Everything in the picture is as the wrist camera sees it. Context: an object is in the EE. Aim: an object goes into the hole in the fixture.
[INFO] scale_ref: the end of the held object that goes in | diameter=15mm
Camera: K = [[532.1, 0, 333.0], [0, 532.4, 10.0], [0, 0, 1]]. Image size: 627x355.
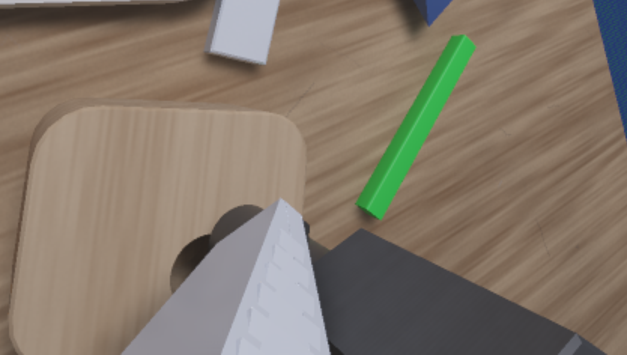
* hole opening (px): [207, 272]
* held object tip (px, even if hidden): [241, 239]
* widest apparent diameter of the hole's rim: 84 px
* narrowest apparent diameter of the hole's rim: 67 px
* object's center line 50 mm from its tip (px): [366, 345]
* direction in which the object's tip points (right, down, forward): [-0.48, 0.10, 0.87]
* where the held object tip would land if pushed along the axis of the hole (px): [238, 237]
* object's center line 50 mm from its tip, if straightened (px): [373, 350]
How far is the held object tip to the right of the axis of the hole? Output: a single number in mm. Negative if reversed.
6.7
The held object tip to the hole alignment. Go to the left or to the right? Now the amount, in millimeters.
left, 6.7 mm
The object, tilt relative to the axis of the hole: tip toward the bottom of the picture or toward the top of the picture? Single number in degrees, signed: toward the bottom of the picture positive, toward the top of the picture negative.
1.1
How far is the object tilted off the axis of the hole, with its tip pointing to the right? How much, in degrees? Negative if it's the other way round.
1.2
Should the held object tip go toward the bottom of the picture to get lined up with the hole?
yes
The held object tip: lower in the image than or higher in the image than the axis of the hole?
higher
